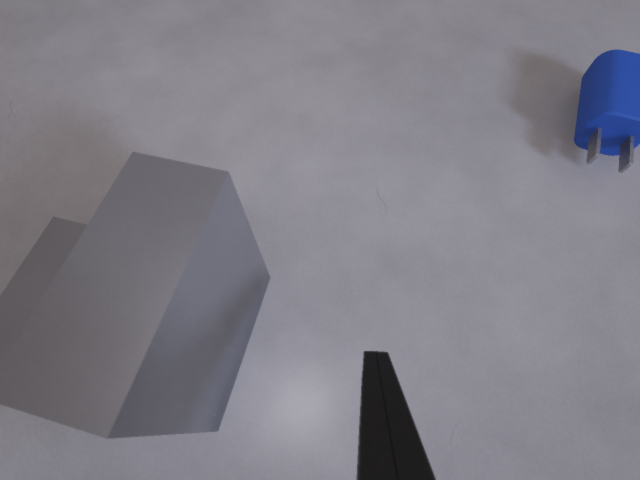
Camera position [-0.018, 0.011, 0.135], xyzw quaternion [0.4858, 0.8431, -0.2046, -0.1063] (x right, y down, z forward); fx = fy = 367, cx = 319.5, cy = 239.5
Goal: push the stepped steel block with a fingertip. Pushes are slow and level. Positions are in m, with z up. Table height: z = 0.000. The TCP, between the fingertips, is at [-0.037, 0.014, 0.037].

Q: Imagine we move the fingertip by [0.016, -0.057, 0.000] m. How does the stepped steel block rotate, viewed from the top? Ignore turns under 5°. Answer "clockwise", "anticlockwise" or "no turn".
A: no turn

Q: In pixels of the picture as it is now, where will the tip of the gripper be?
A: [163, 305]

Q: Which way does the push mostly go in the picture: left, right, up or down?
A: left
